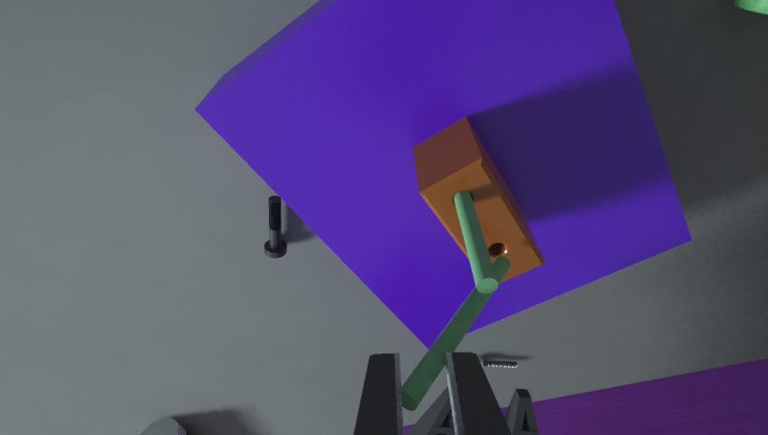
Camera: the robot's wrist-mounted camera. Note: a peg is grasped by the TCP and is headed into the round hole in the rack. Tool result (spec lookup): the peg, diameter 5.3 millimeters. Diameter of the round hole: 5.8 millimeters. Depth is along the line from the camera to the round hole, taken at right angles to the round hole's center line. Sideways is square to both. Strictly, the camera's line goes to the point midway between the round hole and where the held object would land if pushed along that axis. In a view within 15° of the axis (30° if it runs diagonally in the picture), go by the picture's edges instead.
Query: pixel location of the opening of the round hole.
[497, 250]

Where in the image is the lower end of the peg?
[502, 263]

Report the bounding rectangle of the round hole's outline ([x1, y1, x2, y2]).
[489, 243, 506, 256]

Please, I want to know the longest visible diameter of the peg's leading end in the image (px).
17 px

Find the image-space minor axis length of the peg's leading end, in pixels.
13 px

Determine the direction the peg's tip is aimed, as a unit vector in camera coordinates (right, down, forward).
[0.54, -0.42, 0.73]

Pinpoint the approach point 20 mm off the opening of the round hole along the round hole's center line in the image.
[512, 292]

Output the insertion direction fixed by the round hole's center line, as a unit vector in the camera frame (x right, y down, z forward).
[-0.01, -0.59, 0.81]

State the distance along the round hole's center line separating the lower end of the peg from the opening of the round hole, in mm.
7 mm

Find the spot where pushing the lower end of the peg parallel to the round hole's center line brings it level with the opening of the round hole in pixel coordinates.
[498, 250]

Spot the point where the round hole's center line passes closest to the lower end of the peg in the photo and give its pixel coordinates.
[502, 263]

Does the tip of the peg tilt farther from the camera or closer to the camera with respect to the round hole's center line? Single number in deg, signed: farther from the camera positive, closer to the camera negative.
+20

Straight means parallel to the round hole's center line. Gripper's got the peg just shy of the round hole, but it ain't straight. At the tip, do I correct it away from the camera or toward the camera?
Toward

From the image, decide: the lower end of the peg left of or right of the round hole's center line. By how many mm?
0 mm

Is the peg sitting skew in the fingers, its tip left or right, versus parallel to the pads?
right

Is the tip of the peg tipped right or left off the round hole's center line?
right

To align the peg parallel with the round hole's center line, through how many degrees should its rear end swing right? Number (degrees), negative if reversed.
+28
